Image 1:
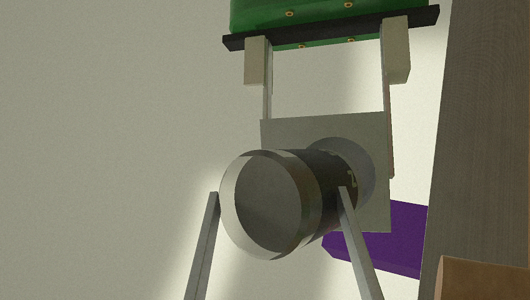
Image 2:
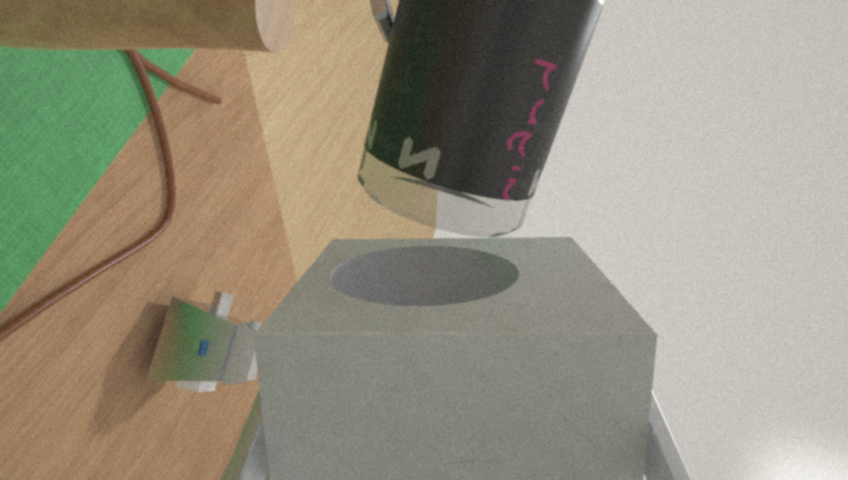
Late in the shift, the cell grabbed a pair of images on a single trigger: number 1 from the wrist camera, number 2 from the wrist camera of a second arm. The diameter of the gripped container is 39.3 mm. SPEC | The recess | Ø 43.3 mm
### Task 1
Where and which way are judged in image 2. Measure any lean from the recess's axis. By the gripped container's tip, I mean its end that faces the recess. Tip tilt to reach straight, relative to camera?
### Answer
6° toward the camera.
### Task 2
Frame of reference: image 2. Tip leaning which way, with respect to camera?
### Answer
Away from the camera.
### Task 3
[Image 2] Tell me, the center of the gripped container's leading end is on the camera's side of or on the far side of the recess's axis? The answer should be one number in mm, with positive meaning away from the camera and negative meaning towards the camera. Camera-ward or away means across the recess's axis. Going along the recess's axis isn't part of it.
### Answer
3.2
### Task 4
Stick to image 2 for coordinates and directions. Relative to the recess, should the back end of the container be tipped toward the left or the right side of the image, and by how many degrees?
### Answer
Toward the left side, 17 degrees
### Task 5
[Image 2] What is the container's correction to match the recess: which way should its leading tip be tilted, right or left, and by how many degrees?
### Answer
Right, 17 degrees
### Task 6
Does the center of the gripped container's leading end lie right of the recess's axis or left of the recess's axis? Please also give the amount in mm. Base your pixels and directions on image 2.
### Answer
3.6 mm right
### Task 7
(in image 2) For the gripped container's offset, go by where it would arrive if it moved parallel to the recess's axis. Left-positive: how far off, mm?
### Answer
-3.6 mm
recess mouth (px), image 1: [334, 176]
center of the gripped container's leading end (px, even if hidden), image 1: [325, 188]
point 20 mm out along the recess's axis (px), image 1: [330, 183]
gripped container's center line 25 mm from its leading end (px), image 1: [302, 193]
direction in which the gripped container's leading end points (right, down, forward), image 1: [0.55, 0.00, 0.83]
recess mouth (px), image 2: [424, 271]
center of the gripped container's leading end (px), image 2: [438, 204]
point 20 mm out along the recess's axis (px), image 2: [422, 185]
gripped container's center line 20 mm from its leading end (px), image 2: [464, 119]
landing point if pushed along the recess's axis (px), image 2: [439, 266]
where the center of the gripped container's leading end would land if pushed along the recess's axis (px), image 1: [327, 182]
